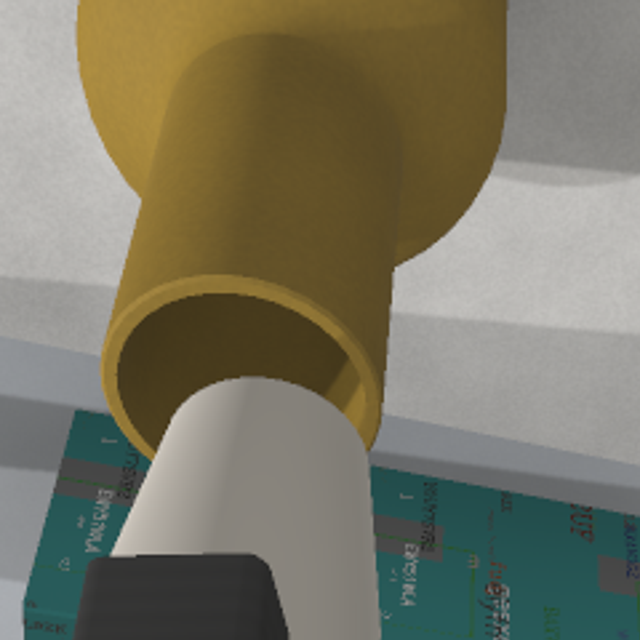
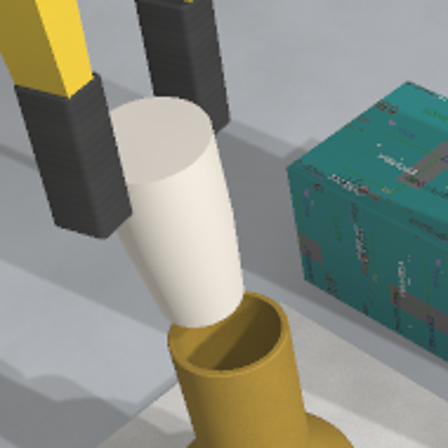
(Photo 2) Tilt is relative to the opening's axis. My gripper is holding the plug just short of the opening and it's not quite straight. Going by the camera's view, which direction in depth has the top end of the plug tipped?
Toward the camera
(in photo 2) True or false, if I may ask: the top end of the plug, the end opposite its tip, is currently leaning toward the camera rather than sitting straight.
True
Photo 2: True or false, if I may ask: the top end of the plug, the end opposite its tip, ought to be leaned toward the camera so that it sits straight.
False
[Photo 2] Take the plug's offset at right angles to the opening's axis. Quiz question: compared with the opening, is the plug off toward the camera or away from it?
Away from it
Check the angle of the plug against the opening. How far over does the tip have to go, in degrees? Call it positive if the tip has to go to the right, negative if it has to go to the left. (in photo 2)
-3°
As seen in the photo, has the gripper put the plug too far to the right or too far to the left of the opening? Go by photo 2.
It has put it too far to the left.
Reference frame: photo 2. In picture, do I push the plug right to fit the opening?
Yes
